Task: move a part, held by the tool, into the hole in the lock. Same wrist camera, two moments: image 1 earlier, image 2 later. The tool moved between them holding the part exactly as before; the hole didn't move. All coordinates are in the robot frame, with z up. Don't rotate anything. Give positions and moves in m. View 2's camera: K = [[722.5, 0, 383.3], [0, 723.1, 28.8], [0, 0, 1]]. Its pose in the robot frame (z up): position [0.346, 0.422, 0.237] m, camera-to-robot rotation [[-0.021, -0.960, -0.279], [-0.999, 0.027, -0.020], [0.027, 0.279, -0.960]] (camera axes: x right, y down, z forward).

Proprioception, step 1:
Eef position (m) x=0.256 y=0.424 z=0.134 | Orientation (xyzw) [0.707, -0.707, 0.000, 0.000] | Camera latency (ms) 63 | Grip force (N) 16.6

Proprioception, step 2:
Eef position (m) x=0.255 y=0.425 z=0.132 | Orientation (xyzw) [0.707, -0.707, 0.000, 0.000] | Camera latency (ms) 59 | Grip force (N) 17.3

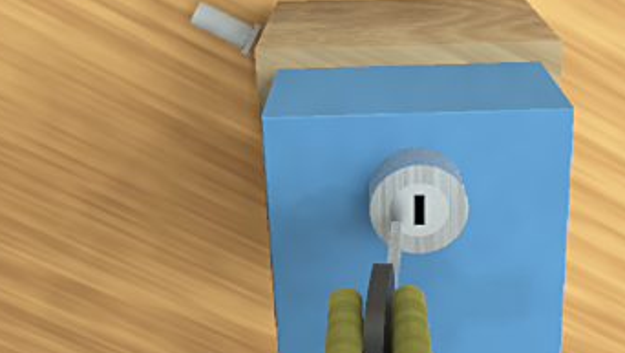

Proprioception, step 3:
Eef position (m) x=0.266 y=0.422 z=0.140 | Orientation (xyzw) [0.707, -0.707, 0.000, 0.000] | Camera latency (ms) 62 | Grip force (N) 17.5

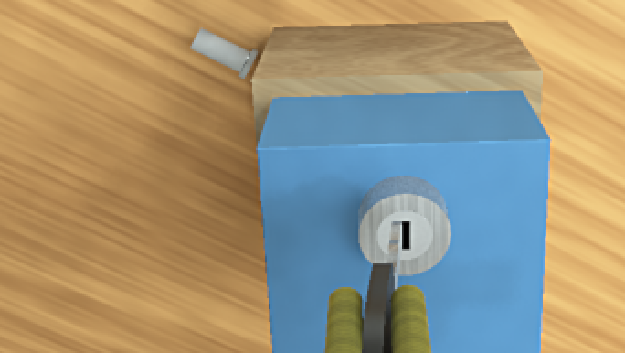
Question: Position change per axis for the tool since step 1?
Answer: x=0.010 y=-0.002 z=0.006

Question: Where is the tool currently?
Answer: x=0.266 y=0.422 z=0.140

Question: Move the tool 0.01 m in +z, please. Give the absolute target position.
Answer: x=0.266 y=0.422 z=0.150

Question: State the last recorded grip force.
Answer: 17.5 N
